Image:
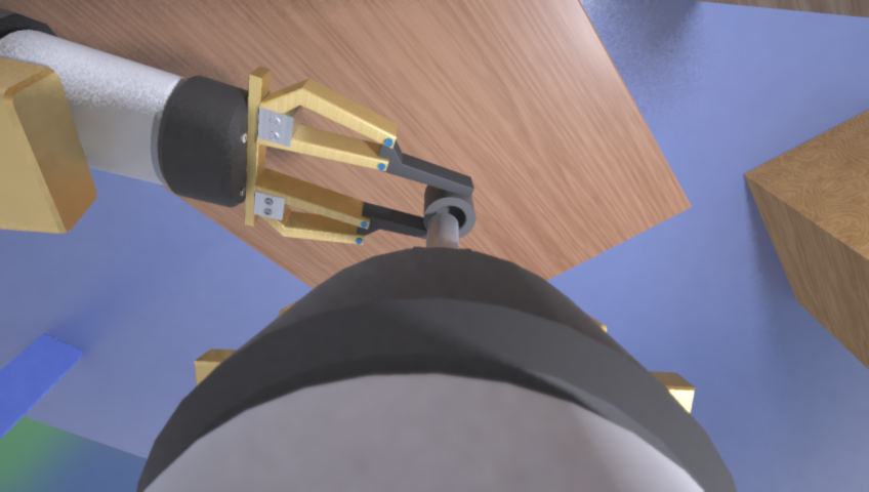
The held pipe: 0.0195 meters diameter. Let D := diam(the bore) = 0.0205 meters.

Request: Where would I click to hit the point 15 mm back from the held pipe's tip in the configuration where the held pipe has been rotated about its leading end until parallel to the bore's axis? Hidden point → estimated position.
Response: (443, 240)
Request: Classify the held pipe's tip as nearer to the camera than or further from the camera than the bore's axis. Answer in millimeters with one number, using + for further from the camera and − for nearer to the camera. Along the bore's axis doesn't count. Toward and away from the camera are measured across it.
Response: +2
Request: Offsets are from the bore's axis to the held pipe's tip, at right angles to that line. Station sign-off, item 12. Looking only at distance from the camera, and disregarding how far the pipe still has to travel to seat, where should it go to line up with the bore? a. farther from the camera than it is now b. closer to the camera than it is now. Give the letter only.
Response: b
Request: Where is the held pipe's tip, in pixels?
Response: (443, 225)
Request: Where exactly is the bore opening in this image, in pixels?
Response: (449, 219)
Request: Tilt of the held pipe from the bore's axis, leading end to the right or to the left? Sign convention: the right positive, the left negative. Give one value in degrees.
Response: +3
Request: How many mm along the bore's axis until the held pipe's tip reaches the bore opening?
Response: 3 mm
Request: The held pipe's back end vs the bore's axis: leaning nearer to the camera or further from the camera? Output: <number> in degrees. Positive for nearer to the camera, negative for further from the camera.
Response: +1
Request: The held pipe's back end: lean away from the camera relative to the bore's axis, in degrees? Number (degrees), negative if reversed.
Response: -1
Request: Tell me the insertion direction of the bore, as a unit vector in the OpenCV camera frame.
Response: [0.00, -0.63, 0.77]
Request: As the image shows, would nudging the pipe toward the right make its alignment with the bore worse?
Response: No
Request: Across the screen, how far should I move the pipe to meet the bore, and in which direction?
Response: 4 mm to the right
